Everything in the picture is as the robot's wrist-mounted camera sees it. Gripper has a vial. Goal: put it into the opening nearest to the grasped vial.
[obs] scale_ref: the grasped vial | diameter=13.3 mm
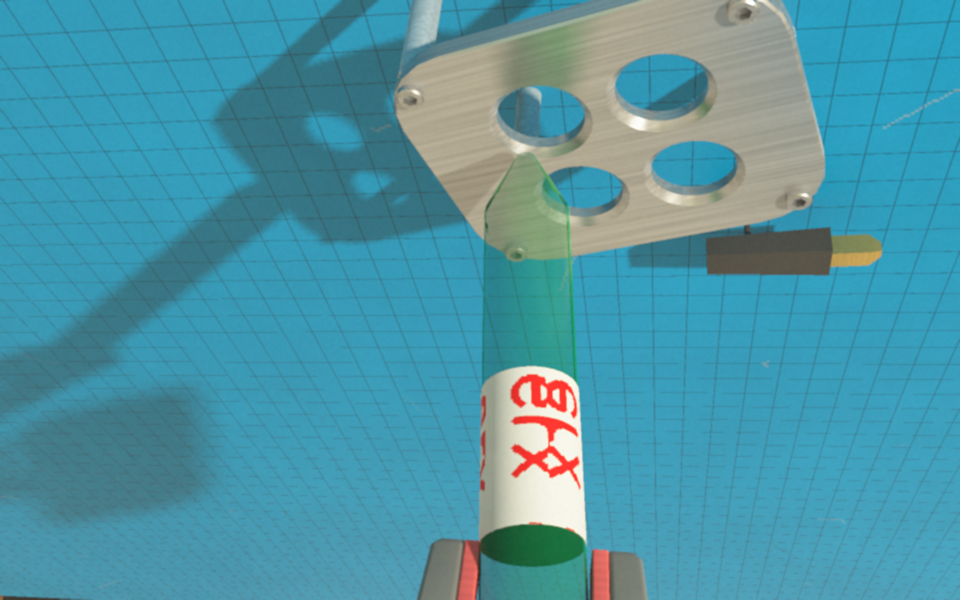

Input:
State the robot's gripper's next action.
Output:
Swing the vial's tail end 4° left and 4° away from the camera, pivoting on its tip. Move the vial 2 mm right and 5 mm toward the camera. Then guide it straight in.

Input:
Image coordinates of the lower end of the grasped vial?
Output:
(525, 159)

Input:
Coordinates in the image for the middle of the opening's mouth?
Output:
(540, 123)

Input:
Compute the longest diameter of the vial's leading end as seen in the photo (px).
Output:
20 px

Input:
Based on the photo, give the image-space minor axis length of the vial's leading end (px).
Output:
14 px

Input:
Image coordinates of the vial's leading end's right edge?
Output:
(535, 159)

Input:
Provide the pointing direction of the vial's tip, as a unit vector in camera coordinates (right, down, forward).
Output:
[0.01, -0.80, 0.59]

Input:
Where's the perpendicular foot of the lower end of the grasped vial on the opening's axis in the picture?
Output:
(539, 137)

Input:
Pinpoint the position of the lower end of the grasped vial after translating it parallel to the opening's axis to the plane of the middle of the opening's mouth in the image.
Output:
(526, 144)

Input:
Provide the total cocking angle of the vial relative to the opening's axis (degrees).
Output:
6°
